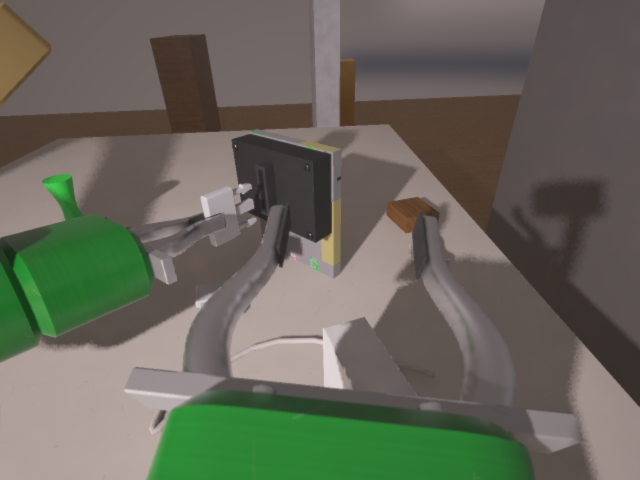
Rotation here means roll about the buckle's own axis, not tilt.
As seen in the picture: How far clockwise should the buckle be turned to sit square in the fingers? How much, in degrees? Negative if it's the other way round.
-7
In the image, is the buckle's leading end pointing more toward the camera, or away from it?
Away
